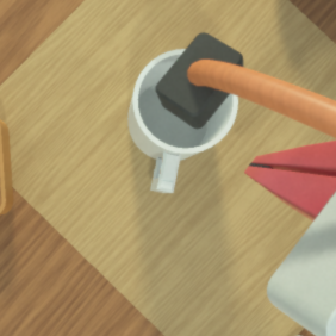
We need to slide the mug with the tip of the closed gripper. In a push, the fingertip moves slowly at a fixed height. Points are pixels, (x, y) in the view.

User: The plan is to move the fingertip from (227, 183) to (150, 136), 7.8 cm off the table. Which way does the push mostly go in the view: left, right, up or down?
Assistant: left

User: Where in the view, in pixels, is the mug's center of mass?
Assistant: (174, 120)

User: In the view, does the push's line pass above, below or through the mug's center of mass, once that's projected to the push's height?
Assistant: Below it

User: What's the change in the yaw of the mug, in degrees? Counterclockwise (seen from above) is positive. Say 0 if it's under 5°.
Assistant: -31
